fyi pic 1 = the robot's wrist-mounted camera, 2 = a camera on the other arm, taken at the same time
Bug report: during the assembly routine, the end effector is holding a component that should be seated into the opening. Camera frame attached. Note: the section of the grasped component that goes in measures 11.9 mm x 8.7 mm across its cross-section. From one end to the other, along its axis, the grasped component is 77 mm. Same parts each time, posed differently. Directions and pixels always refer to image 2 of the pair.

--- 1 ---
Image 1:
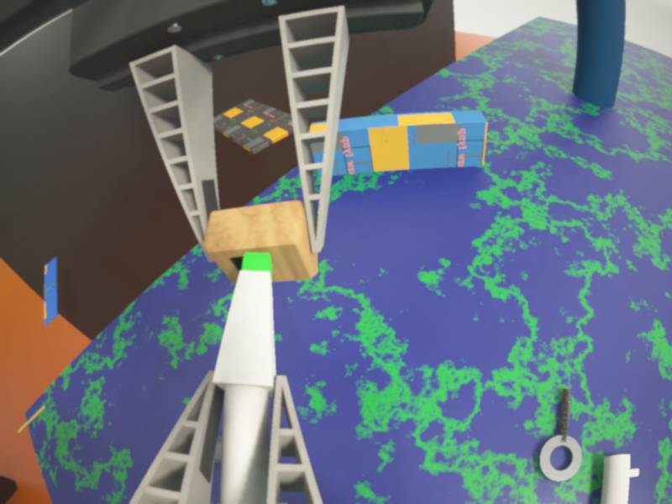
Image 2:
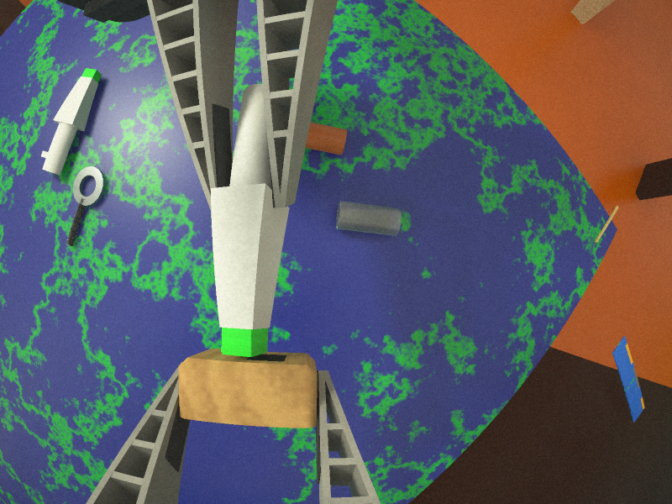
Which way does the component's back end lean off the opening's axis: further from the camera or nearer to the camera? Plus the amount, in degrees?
0°

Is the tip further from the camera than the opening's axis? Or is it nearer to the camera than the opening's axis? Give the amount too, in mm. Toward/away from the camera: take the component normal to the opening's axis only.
4 mm nearer

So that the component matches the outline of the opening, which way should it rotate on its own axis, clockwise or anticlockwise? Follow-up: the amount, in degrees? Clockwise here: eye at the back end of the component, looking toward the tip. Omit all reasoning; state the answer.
14° anticlockwise

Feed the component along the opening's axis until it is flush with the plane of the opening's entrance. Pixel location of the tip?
[245, 358]

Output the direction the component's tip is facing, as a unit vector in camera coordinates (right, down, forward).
[-0.01, 0.98, -0.17]

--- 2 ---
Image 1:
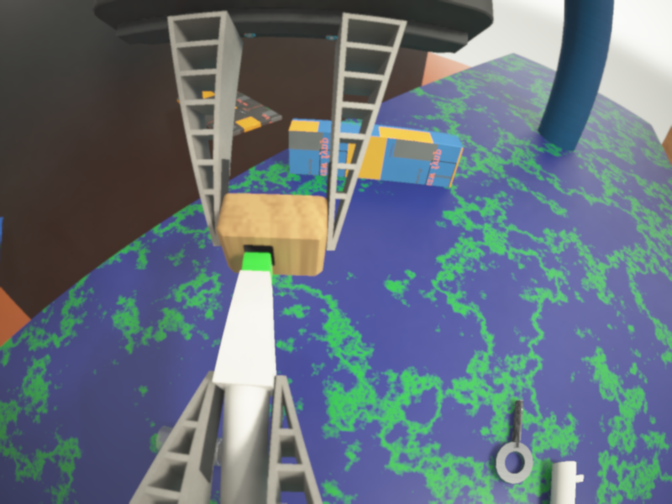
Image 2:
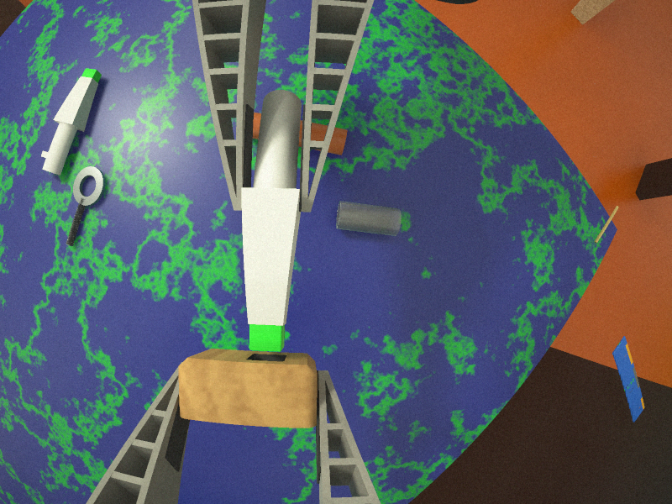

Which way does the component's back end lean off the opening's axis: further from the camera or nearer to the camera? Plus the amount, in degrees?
0°

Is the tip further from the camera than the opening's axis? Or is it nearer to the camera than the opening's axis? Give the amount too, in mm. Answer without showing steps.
0 mm

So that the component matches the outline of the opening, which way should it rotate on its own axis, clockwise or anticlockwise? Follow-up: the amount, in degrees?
0°

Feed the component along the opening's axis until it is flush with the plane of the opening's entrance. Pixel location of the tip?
[267, 357]

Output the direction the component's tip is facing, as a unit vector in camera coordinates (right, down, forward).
[-0.02, 0.98, -0.17]

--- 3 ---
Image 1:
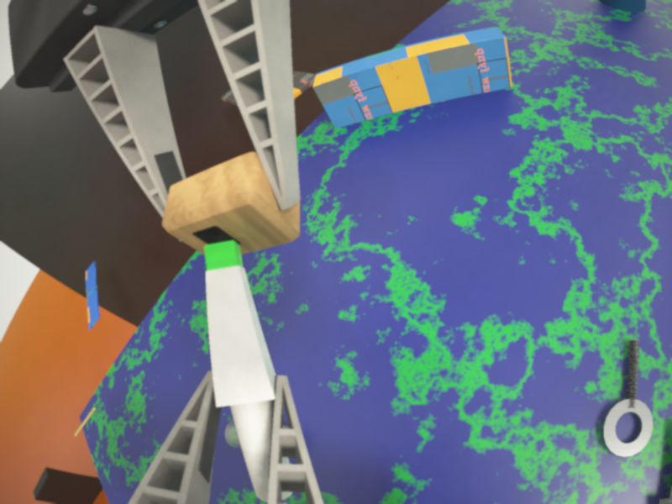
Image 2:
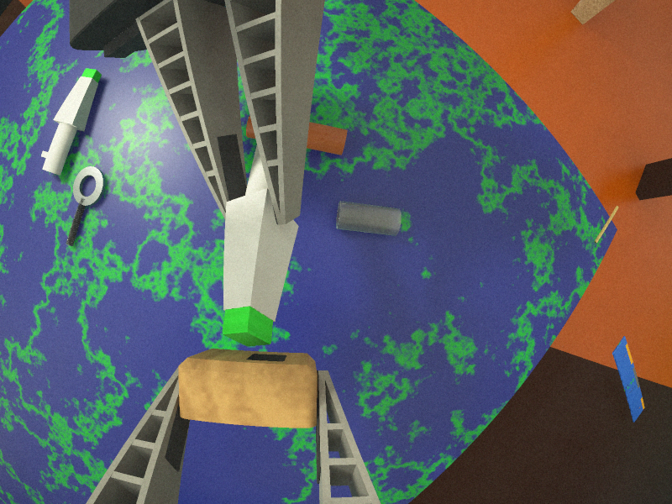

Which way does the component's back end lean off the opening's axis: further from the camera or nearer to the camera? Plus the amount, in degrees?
22° further

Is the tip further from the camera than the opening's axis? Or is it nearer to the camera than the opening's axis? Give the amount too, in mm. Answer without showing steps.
2 mm nearer

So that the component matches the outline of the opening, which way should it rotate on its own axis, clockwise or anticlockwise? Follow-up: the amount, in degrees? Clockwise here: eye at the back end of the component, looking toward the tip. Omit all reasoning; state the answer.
27° anticlockwise

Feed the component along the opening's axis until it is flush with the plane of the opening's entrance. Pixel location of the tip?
[246, 357]

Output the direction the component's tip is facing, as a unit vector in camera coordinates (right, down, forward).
[0.00, 0.85, -0.53]
